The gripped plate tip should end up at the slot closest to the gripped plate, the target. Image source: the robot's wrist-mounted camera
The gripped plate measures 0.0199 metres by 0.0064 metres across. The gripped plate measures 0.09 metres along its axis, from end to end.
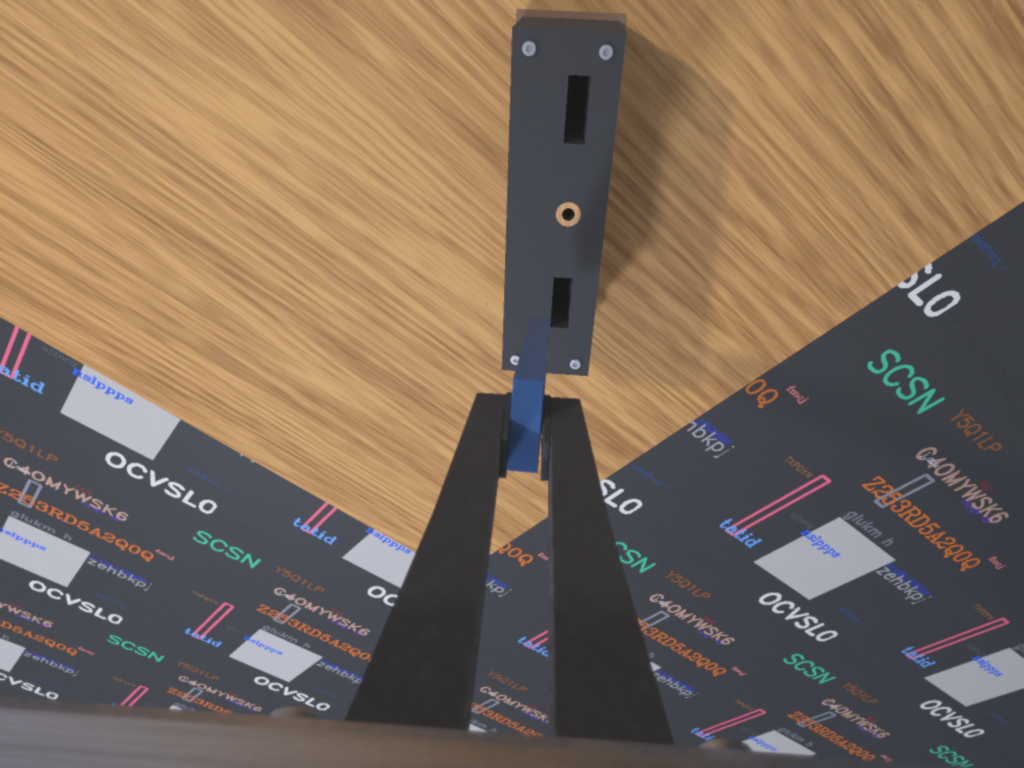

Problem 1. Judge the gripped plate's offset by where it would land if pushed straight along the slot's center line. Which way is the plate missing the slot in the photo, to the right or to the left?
It's missing it to the left.
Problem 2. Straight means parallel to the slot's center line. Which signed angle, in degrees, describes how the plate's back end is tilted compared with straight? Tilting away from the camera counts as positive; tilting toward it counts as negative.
-19°
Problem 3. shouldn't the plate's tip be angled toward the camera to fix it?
yes
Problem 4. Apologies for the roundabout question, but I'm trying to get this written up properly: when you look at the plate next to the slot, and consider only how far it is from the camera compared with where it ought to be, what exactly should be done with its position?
Move it closer to the camera
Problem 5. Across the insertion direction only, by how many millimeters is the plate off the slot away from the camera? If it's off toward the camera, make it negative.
+2.3 mm
